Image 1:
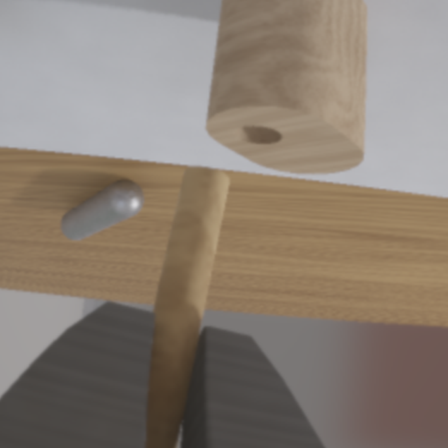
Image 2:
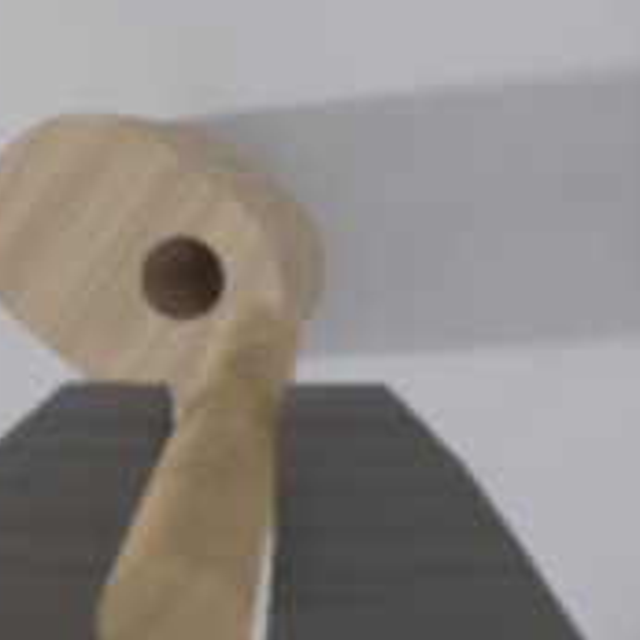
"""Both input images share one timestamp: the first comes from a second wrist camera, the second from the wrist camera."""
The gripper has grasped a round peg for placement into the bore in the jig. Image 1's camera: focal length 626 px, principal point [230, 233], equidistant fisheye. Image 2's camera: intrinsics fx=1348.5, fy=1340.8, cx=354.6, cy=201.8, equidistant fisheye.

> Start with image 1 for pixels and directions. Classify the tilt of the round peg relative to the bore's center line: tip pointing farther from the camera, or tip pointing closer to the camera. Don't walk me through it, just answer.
Farther
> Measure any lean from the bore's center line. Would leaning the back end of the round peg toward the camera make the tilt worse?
Yes
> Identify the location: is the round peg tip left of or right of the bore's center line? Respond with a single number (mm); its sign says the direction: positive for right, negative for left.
-8
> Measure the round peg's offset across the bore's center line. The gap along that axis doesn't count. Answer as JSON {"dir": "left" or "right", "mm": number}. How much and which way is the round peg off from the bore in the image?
{"dir": "left", "mm": 8}
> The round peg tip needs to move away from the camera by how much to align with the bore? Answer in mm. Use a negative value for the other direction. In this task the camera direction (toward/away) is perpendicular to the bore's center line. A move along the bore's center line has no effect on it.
7
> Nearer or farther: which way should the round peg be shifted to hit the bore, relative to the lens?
Farther
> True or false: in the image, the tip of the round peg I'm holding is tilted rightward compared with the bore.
True
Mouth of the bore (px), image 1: [258, 135]
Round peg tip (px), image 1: [206, 176]
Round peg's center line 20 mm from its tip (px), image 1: [181, 294]
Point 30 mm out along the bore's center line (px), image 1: [242, 302]
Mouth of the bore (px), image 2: [182, 278]
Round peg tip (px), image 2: [256, 344]
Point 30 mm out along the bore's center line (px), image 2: [90, 313]
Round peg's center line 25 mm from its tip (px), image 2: [232, 428]
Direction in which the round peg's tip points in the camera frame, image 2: [0.00, -0.14, 0.99]
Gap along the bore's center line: 11 mm
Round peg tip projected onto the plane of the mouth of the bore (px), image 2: [277, 328]
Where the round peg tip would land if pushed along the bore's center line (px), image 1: [214, 115]
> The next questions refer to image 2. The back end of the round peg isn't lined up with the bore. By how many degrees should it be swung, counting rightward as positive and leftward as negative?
-6.3°
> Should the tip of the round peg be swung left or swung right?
It should be swung right.
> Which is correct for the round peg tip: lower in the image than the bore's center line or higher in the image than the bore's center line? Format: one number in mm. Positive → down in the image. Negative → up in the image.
5
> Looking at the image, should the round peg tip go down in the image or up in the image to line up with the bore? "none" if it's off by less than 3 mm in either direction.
Up
